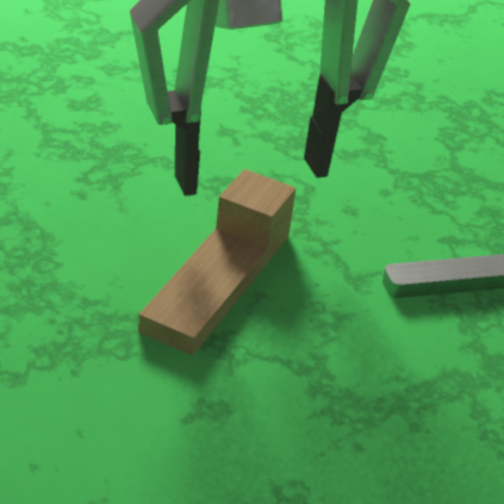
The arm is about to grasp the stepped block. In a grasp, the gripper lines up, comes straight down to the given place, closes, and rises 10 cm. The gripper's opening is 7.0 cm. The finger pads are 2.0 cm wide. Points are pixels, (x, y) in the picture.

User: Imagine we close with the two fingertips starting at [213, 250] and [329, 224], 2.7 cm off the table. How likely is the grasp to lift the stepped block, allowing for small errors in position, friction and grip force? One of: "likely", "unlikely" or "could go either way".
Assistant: unlikely
